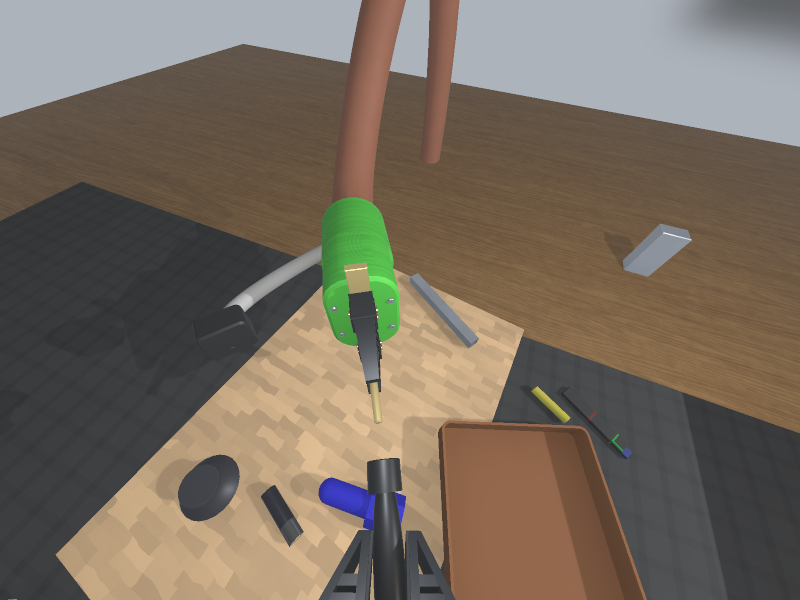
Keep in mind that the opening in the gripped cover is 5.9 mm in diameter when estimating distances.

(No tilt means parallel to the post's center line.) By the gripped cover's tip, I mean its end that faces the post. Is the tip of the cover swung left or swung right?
It's swung right.
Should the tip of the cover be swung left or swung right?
It should be swung left.
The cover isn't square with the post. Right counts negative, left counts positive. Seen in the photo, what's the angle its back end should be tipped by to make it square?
-5°
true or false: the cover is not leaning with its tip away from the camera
true
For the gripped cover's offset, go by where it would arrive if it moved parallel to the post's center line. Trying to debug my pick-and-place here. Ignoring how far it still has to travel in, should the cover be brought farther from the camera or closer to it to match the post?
Farther
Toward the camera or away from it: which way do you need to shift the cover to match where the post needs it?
Away
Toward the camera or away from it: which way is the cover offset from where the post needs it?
Toward
